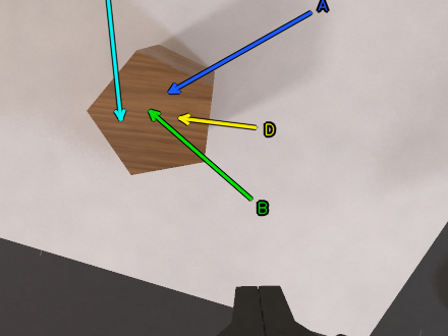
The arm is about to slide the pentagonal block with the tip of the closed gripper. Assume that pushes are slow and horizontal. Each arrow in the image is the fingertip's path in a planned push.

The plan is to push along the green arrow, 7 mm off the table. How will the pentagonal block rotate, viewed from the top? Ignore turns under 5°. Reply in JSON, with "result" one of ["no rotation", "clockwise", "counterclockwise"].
{"result": "clockwise"}
